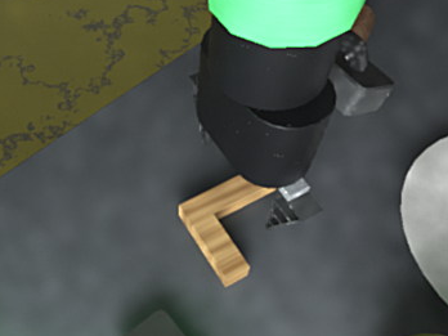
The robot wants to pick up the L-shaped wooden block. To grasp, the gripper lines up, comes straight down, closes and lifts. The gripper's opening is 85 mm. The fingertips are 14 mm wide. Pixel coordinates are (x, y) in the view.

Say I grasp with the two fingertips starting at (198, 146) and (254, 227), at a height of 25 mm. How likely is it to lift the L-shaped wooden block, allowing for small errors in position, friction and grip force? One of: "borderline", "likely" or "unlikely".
unlikely
